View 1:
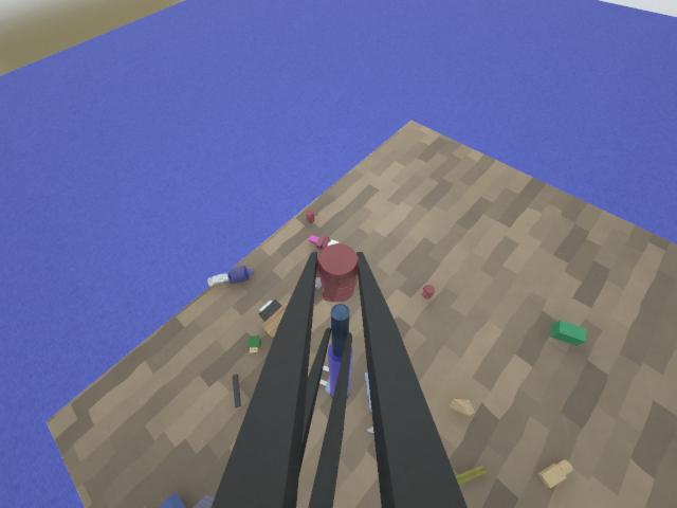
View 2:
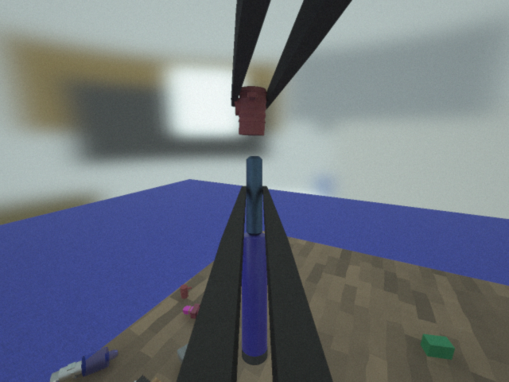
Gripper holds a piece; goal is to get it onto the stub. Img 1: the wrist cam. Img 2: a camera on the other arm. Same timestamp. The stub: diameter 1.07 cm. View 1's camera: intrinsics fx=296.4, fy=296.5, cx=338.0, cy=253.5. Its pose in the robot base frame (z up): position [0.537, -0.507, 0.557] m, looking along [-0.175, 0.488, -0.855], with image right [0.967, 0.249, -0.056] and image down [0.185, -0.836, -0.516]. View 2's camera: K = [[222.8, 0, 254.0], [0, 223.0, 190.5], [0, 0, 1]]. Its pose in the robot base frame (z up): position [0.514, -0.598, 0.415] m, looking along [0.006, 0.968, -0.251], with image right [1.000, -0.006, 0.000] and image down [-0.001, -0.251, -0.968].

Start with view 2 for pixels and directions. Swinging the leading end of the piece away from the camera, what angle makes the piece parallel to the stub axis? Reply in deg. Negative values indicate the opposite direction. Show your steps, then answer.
Leading end at (251, 135)
20 mm back along its center line: (252, 103)
If it were straight, that would be at (251, 104)
The difference has a component of 1.7 px towards the camera
At about 0.54 px/mm, that's 1.7 / 0.54 = 3.1 mm
Its back end leans asin(3.1 / 20) = 9° that way, so its leading end points away from the camera
So: -9
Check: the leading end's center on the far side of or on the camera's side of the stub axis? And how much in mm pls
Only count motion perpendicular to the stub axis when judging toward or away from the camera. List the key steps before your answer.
View 2: leading end at (251, 135), stub at (254, 156)
View 1: leading end at (338, 287), stub at (340, 309)
Let g be the gap along the axis, d the offset away from view 2's camera, and s the offset to the right in view 2
s ≈ -1.8 mm
In view 2 it looks 14.1 mm out along the axis: 0.99 g - 0.12 d = 14.1
In view 1 it looks 11.6 mm out along the axis: 0.54 g + 0.82 d - 0.21 s = 11.6
Solving: g = 14.7 mm, d = 4.0 mm
So: far side, 4.0 mm
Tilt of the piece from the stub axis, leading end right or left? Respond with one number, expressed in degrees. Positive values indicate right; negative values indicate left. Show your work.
Leading end at (251, 135)
20 mm back along its center line: (252, 103)
If it were straight, that would be at (251, 104)
The difference has a component of 1.0 px right
At about 1.53 px/mm, that's 1.0 / 1.53 = 0.7 mm
Its back end leans asin(0.7 / 20) = 2° that way, so its leading end points left
So: -2
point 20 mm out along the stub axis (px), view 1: (340, 288)
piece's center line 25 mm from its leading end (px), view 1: (338, 262)
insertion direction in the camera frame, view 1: [0.00, 0.68, 0.73]
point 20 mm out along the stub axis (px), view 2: (254, 125)
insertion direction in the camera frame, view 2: [0.00, 1.00, 0.04]
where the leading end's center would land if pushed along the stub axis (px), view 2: (251, 157)
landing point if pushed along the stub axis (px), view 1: (338, 303)
